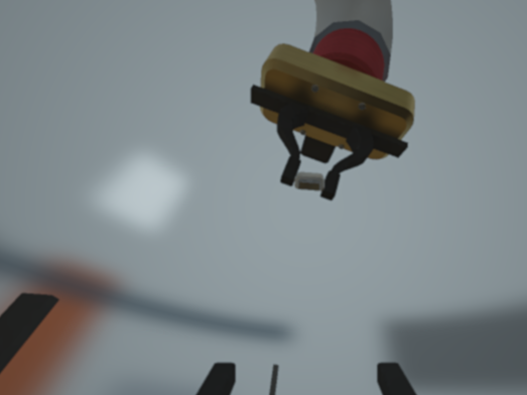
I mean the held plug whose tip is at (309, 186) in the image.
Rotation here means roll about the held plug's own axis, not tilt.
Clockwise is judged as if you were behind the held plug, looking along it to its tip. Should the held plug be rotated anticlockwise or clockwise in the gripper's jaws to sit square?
Anticlockwise
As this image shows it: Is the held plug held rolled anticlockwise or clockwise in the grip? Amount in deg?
16 degrees anticlockwise
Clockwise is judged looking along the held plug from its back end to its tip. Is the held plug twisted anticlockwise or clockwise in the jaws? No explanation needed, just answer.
Clockwise
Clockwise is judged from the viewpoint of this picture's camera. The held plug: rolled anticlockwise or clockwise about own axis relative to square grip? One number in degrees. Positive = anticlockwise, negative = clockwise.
16
